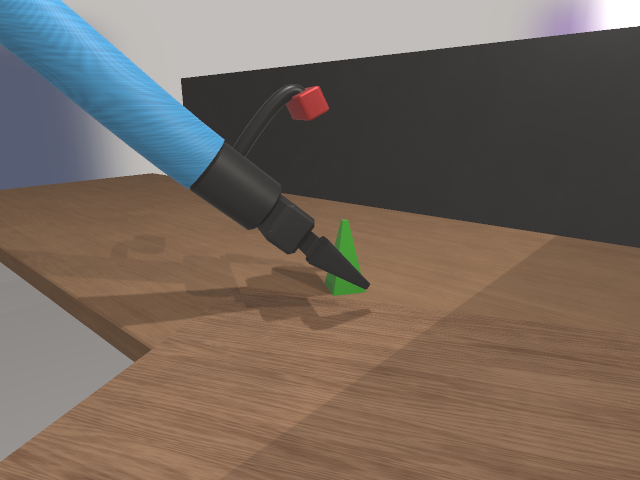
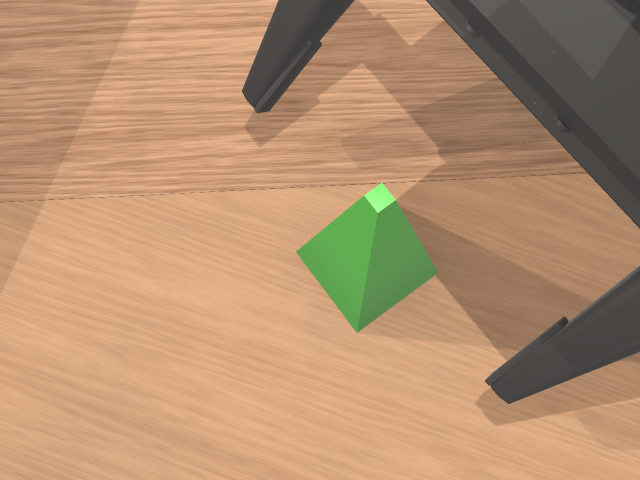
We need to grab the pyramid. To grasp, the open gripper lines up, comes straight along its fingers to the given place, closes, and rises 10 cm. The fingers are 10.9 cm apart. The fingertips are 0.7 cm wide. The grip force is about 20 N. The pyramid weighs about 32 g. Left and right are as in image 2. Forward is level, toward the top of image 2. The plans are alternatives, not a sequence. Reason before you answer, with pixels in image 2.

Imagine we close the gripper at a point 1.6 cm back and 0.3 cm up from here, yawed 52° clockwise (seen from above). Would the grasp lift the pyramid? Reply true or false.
Open fingertips: (329, 469) and (408, 124)
Their height above the table: 2.9 cm
Way in: clear.
The fingers overlap it by 1.5 cm from their tips.
They meet a corner or a slope.
That's too steep for friction to hold.
Answer: false

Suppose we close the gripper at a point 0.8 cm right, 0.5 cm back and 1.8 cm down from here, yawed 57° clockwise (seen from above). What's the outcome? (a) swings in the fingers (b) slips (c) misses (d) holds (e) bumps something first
Open fingertips: (343, 427) and (436, 119)
Their height above the table: 0.8 cm
Way in: clear.
The fingers overlap it by 1.5 cm from their tips.
They meet a corner or a slope.
That's too steep for friction to hold.
Answer: b

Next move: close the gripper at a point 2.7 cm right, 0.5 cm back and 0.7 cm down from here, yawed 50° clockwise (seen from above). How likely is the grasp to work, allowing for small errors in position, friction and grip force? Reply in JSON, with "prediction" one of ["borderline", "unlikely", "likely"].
Open fingertips: (429, 431) and (481, 101)
Their height above the table: 1.9 cm
Way in: clear.
Between the pads: nothing. They close 0.8 cm short of it.
Answer: {"prediction": "unlikely"}

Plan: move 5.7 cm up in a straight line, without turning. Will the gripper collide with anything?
Path of the gripper's tip: (370, 239) to (382, 182)
Height above the table: 2.5 cm to 8.2 cm
Nothing is in the way.
Answer: No

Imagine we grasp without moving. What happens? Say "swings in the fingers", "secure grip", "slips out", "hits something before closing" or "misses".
Open fingertips: (263, 113) and (487, 377)
Their height above the table: 2.5 cm
Way in: clear.
The fingers overlap it by 1.5 cm from their tips.
Width at the pads: 2.4 cm
Once gripped, the pads press on it about 10° from head-on.
Weight: about 32 g
Center of mass: (370, 246)
The pads can hold that.
Answer: secure grip
